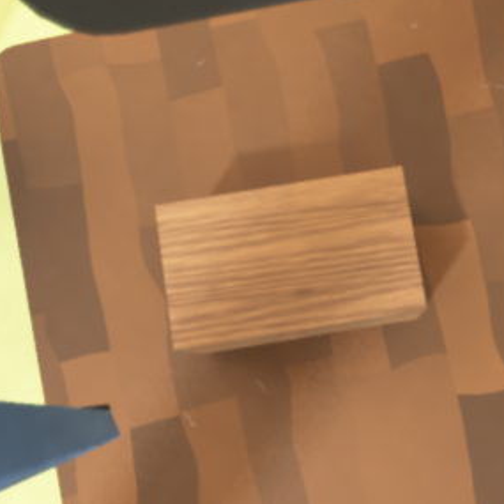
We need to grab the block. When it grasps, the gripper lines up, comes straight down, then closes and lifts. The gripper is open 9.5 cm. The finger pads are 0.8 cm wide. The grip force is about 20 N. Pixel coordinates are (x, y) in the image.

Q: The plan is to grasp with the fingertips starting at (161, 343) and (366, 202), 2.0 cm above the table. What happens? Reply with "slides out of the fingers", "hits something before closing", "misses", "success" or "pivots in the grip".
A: hits something before closing
